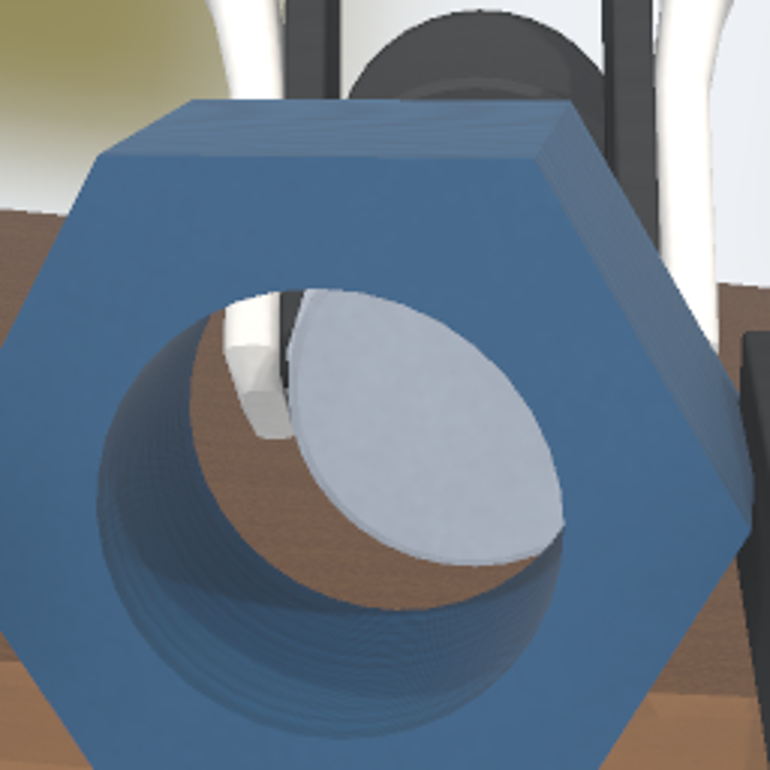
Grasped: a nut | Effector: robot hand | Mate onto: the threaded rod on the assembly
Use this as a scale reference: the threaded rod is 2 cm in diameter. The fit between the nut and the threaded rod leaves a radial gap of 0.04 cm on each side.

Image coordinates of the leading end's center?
[391, 417]
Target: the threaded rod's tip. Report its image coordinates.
[472, 393]
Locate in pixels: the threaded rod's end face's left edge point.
[297, 394]
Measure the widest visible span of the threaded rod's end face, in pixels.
350 px
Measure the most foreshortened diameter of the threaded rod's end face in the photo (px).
336 px
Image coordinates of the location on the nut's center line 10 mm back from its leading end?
[356, 474]
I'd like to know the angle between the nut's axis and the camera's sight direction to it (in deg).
18°
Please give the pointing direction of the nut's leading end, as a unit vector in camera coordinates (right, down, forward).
[0.10, -0.31, 0.94]
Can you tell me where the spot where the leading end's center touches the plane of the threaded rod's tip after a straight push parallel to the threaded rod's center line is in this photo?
[393, 403]
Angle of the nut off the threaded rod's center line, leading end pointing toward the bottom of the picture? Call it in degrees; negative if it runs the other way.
0
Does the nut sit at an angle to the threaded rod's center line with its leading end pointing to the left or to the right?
right
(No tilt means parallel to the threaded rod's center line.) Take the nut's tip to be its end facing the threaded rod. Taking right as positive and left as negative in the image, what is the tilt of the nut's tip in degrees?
7°
